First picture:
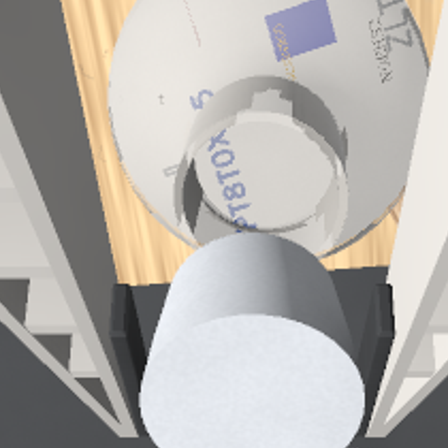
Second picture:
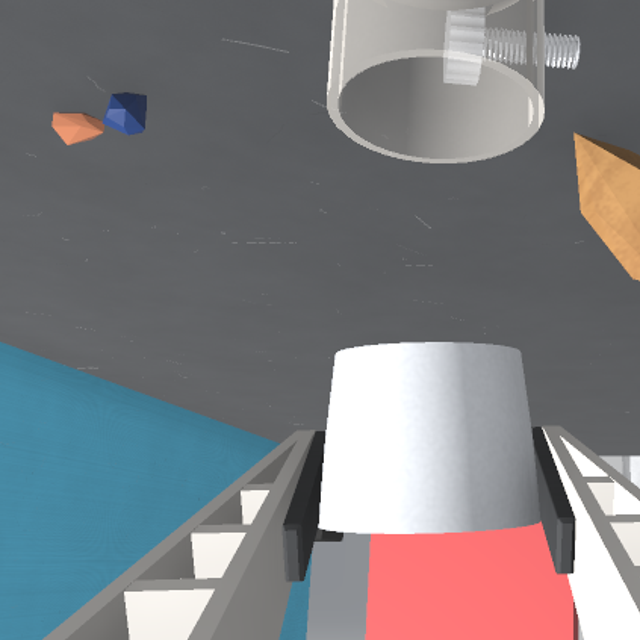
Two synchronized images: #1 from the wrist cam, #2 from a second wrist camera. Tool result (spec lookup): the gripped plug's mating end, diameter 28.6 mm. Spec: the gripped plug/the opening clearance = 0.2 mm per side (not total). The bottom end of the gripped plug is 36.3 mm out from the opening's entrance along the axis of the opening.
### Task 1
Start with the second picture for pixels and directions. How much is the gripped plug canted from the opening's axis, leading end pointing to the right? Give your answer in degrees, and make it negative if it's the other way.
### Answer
-3
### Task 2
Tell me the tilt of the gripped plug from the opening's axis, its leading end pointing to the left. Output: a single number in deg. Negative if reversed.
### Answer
3
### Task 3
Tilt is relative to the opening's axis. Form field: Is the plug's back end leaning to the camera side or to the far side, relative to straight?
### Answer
The back end leans 7° to the far side.
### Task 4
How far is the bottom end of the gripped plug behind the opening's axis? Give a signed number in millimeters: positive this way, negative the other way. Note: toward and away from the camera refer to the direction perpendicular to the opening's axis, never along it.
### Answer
2.9
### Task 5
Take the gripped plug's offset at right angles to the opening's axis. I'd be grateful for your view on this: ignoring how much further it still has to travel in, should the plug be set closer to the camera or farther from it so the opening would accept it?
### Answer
closer
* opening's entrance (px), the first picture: (260, 201)
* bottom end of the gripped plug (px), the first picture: (252, 308)
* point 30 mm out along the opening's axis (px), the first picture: (253, 272)
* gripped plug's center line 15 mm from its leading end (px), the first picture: (252, 369)
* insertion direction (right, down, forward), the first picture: [0.04, -0.60, 0.80]
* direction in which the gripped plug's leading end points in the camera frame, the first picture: [0.00, -0.70, 0.72]
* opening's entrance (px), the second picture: (436, 113)
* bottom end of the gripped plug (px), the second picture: (428, 354)
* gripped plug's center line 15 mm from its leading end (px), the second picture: (429, 461)
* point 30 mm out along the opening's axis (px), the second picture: (429, 305)
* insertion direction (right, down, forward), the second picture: [0.02, -0.96, 0.27]
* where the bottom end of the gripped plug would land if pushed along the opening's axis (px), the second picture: (436, 123)
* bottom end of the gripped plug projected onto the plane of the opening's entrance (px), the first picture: (260, 217)
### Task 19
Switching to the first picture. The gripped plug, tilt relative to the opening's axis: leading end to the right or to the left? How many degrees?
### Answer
3° left
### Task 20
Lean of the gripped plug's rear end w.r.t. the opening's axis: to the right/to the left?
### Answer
right
